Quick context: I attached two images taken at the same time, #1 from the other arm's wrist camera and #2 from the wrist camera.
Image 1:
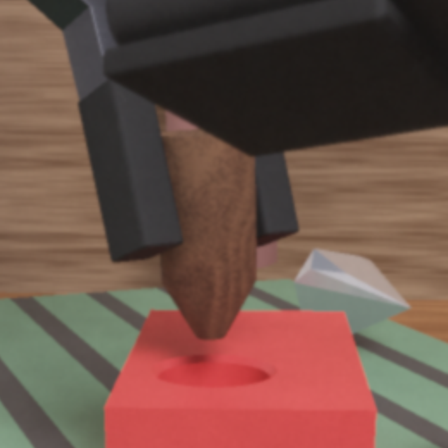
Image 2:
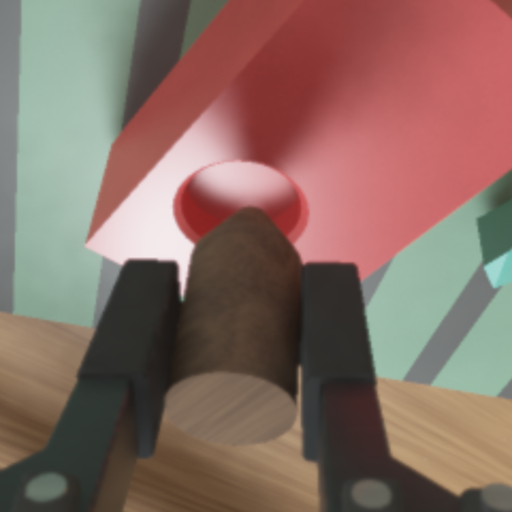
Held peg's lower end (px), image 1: [210, 336]
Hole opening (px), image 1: [213, 370]
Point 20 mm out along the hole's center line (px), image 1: [213, 287]
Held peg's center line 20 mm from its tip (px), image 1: [208, 254]
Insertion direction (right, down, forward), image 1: [-0.01, 0.94, 0.35]
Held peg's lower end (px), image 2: [251, 218]
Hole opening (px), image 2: [240, 213]
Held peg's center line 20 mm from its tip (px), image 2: [243, 289]
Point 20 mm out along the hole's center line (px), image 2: [235, 279]
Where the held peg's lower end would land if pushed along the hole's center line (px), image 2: [252, 196]
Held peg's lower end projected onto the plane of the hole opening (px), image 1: [211, 364]

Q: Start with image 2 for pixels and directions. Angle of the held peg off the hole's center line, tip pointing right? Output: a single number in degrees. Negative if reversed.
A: 2

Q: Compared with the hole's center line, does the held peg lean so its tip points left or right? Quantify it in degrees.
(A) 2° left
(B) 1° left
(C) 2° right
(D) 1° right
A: C

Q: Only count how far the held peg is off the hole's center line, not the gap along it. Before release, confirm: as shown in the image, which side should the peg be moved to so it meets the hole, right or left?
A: Left

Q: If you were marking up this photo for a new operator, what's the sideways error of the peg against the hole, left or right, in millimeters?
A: Right, 2.4 mm

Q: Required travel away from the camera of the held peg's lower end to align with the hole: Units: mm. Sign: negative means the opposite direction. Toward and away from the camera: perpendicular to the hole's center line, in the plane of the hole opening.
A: 5.3

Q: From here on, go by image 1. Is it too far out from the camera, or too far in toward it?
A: Too far out from the camera, 5.7 mm.

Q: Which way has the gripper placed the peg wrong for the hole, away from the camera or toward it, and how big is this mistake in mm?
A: Away from the camera, 5.7 mm.

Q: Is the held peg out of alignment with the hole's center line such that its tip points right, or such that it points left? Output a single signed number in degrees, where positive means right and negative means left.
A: 2
